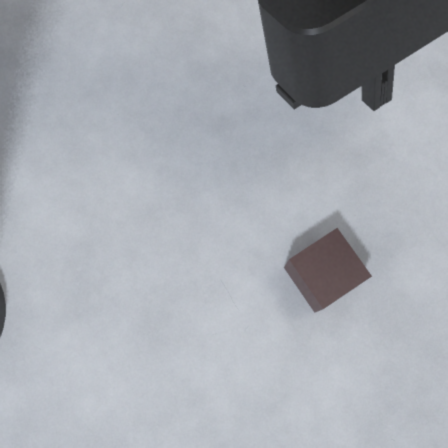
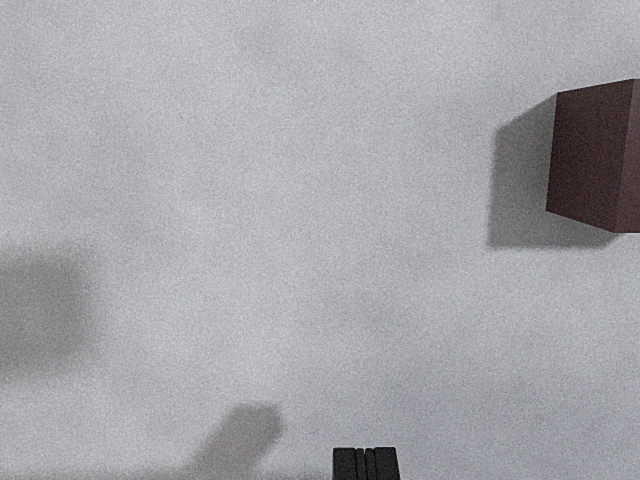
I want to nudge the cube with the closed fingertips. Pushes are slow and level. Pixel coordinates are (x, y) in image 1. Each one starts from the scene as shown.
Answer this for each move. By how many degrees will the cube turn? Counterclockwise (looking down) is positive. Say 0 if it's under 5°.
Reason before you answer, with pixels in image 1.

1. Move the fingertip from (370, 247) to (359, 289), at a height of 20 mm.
Center of mass: (325, 271)
Looking along the push, its line passes 22 mm left of the center of mass.
Pushing on the left turns it clockwise.
Answer: -30

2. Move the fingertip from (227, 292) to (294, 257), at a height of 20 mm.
Center of mass: (325, 271)
Looking along the push, its line passes 16 mm left of the center of mass.
Pushing on the left turns it clockwise.
Answer: -18
